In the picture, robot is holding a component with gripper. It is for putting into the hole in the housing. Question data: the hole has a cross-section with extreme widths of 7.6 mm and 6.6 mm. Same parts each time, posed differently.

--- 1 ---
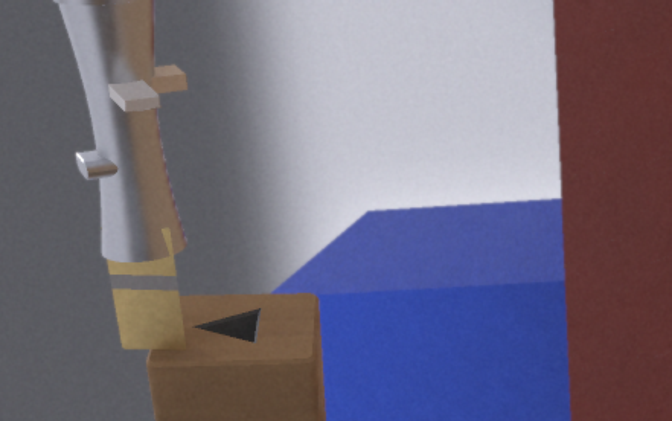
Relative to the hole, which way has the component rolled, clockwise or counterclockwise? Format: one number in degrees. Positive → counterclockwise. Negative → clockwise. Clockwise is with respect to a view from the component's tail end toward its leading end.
+24

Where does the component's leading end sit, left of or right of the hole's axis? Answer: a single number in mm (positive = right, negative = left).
-8.8
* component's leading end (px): x=159, y=341
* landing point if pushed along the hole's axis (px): x=159, y=344

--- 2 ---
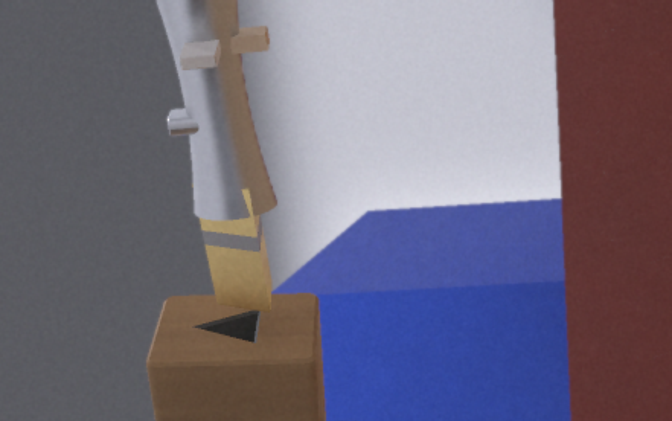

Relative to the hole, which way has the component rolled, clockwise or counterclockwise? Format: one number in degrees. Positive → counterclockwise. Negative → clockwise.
+1

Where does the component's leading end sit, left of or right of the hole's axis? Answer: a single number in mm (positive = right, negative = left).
+2.2
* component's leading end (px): x=253, y=300
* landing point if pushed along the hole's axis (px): x=256, y=328

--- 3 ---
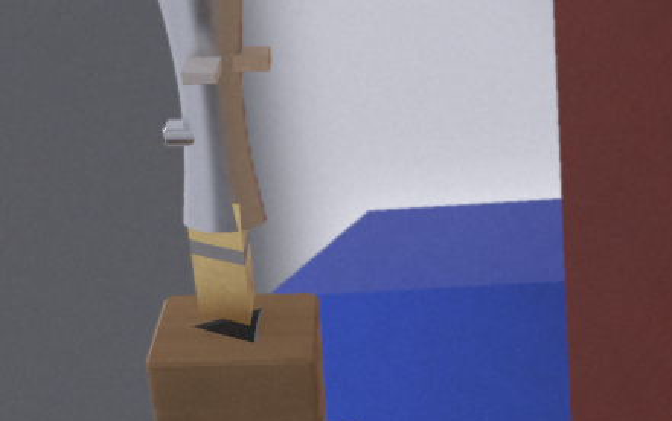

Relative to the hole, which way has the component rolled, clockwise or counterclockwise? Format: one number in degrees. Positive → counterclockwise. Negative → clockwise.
0

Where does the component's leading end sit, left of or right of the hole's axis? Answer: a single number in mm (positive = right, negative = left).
0.0
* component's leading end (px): x=235, y=312
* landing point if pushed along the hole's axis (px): x=236, y=325

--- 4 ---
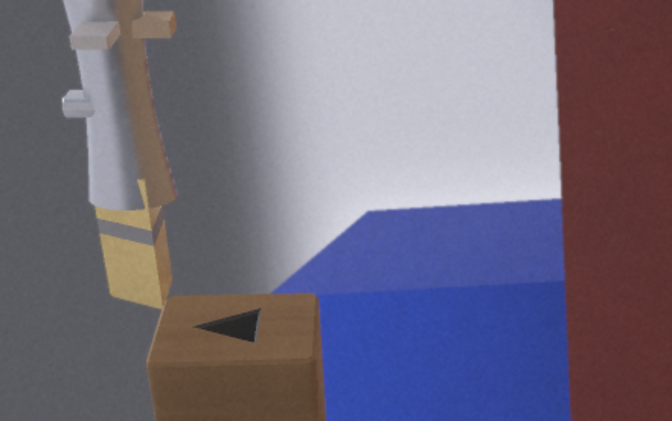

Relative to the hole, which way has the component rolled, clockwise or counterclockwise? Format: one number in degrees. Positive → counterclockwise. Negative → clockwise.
-1

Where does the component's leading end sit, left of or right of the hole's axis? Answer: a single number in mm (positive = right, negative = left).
-9.1
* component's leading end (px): x=149, y=295
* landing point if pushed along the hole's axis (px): x=156, y=345

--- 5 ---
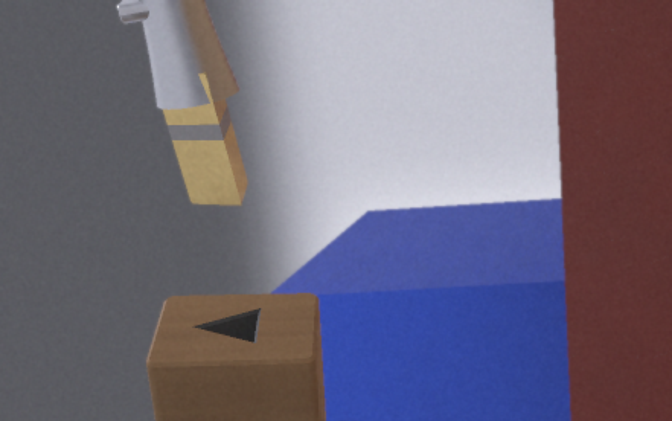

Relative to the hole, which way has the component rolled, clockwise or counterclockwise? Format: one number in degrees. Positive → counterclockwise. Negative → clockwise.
-1

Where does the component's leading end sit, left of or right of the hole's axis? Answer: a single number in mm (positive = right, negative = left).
+0.5
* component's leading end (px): x=227, y=197
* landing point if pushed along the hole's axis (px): x=239, y=310
